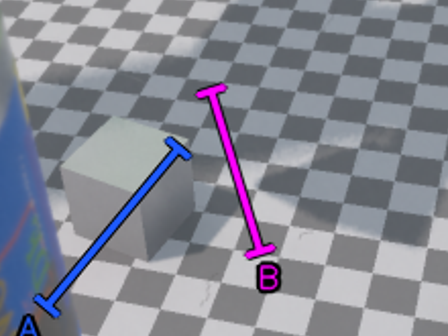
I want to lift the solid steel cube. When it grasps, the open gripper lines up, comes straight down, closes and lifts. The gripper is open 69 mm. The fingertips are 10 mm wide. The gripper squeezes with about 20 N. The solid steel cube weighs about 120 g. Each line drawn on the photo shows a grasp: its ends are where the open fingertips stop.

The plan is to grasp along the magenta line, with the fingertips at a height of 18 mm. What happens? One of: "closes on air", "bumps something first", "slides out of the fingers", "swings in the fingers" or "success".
closes on air
